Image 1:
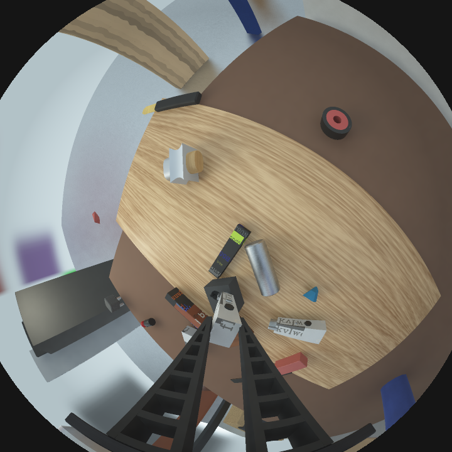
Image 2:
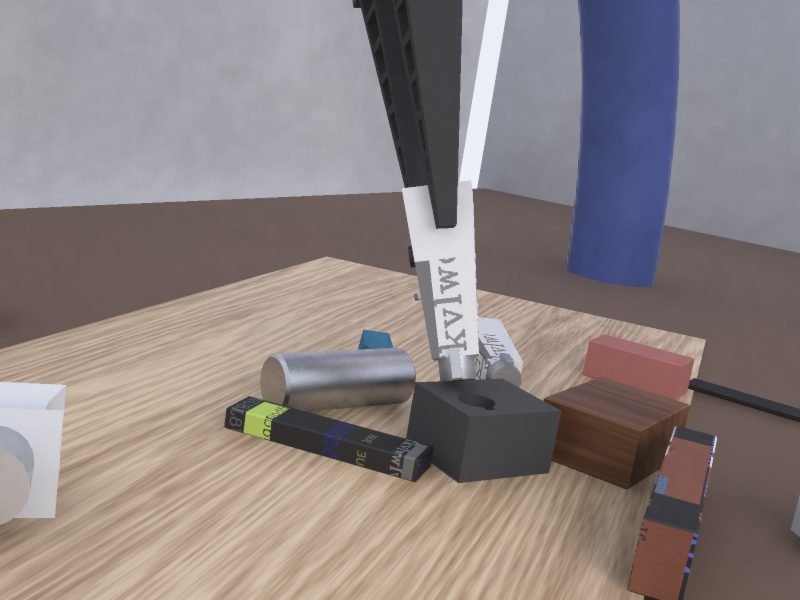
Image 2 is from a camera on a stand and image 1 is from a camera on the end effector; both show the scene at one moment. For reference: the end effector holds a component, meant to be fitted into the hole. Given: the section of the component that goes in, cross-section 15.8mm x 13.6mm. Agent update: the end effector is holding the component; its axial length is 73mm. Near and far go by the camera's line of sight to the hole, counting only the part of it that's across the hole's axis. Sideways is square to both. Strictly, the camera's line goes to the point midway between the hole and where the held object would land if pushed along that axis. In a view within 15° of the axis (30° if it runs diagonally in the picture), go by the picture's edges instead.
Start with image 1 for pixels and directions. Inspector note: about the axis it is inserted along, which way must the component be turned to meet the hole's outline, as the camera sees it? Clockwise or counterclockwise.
counterclockwise

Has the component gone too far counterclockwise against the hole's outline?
No

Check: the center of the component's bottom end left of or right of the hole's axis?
right

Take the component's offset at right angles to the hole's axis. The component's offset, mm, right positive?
8.9 mm

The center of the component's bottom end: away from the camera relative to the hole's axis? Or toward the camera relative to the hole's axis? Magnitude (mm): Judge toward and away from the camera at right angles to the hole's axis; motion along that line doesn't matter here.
toward, 10.3 mm

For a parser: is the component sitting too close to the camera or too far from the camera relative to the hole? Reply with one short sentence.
It is too close to the camera.

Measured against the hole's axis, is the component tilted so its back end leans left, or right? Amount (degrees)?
right, 13°

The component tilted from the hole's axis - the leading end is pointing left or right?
left

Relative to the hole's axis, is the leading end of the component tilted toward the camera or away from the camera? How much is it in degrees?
away, 21°
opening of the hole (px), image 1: [216, 295]
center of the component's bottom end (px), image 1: [225, 296]
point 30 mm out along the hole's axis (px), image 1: [203, 308]
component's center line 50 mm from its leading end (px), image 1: [224, 318]
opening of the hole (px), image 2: [476, 400]
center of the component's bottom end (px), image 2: [458, 380]
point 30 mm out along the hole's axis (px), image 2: [490, 320]
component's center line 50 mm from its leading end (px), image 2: [444, 249]
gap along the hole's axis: 2.8 mm
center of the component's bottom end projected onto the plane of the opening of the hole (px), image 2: [457, 387]
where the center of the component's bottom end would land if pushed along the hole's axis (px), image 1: [226, 295]

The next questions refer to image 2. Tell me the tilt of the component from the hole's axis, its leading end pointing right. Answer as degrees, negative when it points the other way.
16
